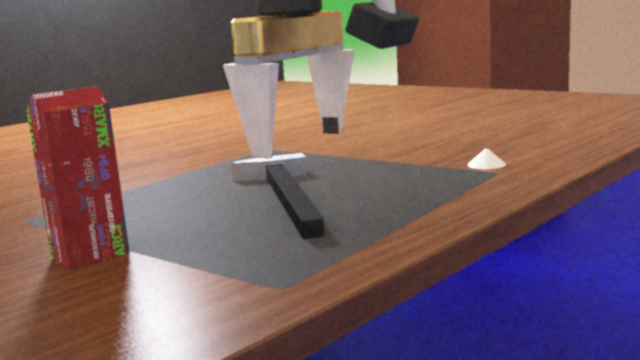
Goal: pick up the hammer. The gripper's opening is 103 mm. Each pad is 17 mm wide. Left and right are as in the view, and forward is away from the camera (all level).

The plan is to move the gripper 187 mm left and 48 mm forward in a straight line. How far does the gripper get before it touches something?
About 116 mm
